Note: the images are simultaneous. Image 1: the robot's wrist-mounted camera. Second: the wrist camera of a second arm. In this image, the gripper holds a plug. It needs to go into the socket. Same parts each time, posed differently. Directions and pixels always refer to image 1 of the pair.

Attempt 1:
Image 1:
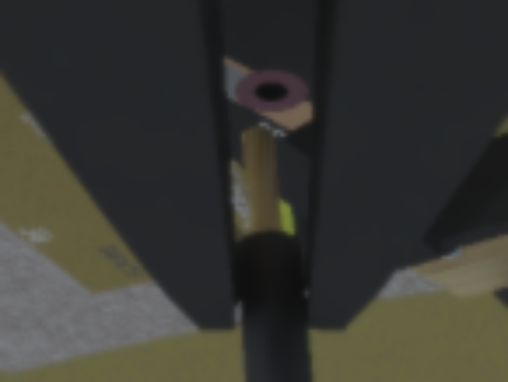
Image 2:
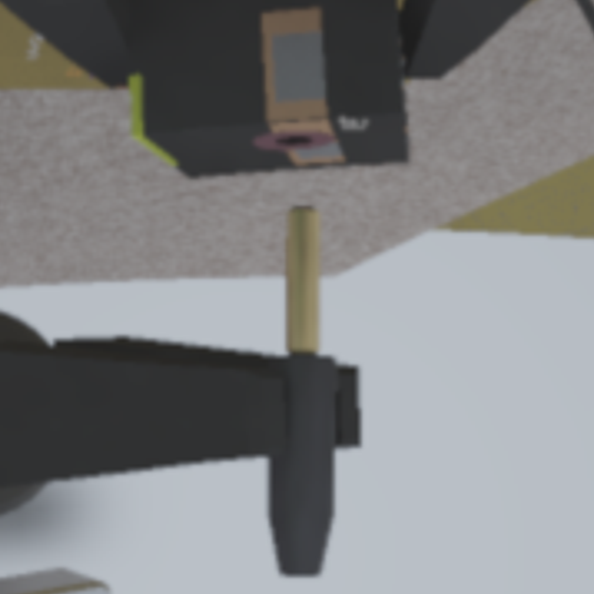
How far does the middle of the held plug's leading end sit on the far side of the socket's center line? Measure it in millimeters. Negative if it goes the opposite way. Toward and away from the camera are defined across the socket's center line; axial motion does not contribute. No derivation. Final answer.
-1.3
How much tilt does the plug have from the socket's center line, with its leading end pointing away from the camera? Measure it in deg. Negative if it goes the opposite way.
0
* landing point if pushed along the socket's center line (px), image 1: (257, 86)

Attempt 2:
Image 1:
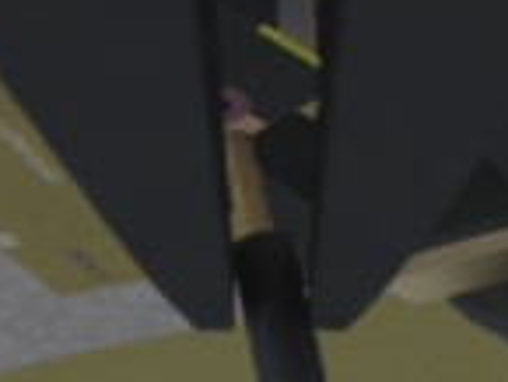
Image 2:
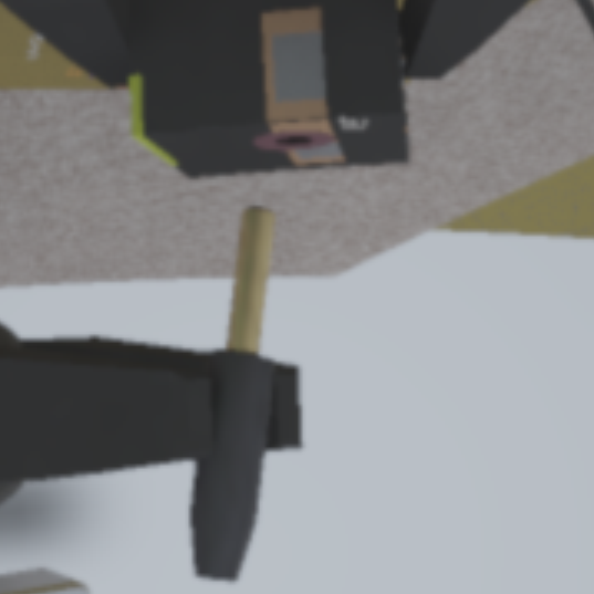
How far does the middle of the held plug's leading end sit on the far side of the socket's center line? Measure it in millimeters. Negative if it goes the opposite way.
-3.9
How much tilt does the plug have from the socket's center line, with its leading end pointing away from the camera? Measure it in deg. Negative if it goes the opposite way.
1
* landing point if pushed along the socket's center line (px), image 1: (234, 89)

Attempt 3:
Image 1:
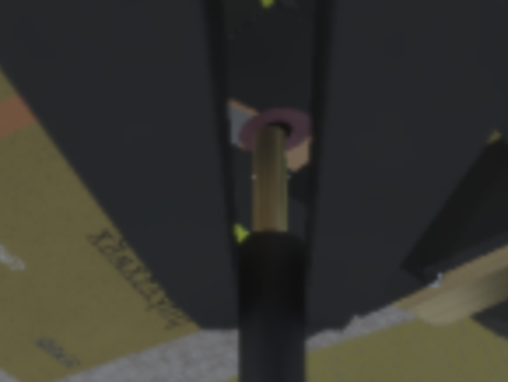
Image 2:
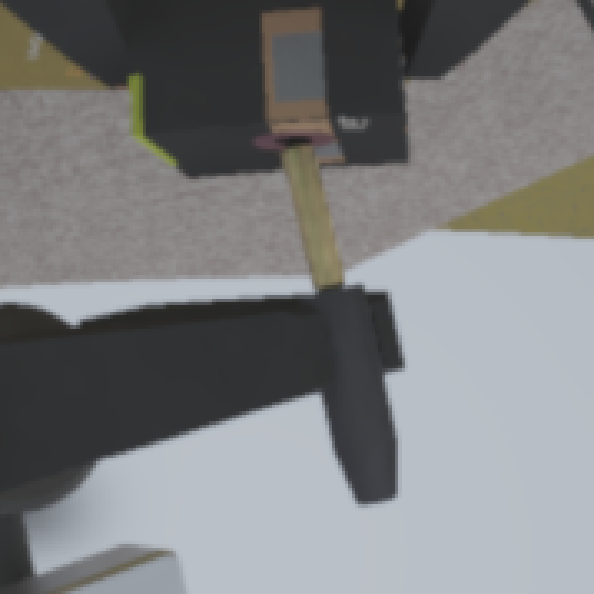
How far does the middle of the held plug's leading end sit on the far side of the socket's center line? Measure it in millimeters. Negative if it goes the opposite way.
-0.8
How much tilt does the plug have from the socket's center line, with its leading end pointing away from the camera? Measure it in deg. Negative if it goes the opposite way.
-2
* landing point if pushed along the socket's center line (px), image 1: (269, 129)

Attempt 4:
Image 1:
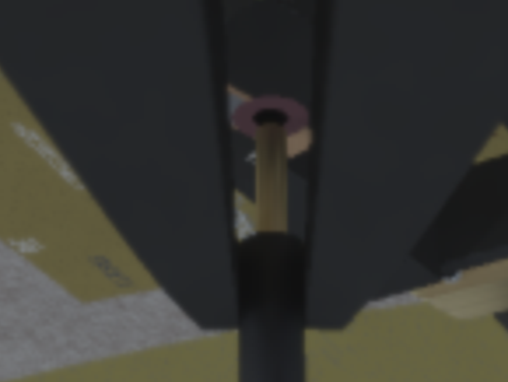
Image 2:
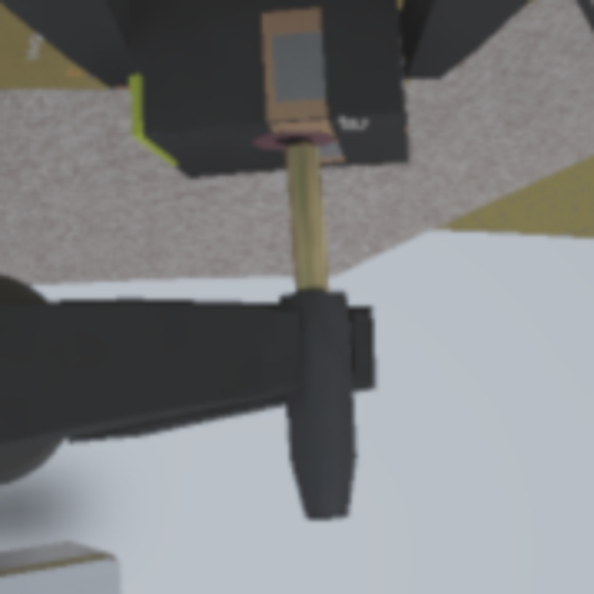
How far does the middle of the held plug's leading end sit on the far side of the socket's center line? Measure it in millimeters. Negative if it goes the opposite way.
1.3
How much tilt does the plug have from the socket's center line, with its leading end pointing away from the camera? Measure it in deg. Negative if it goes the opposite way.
-2
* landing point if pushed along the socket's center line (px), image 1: (270, 123)

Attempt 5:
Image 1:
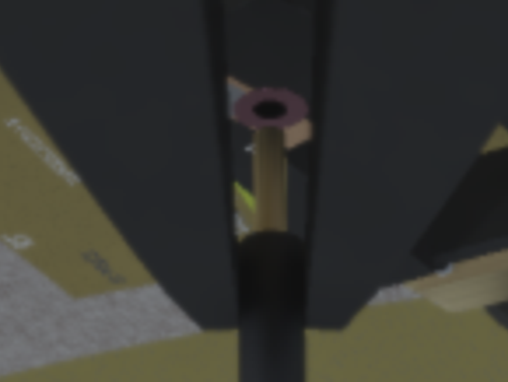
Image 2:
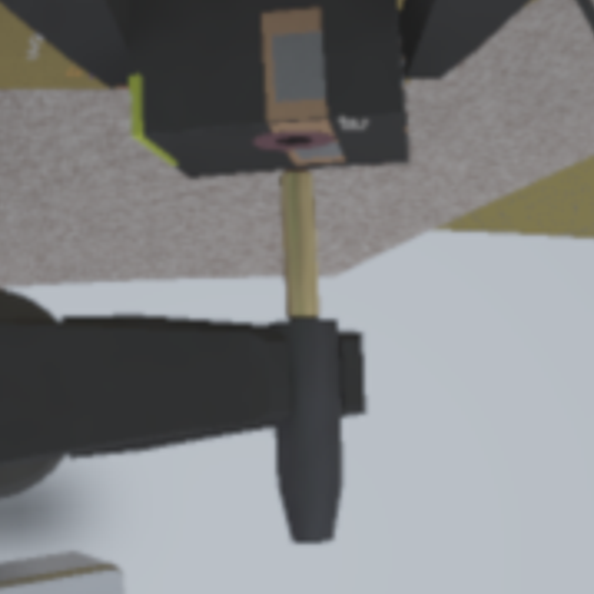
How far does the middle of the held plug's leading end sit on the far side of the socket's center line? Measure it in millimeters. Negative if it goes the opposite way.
0.0
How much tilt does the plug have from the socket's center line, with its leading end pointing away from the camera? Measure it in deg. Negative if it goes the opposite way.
0
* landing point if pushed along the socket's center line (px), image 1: (270, 109)
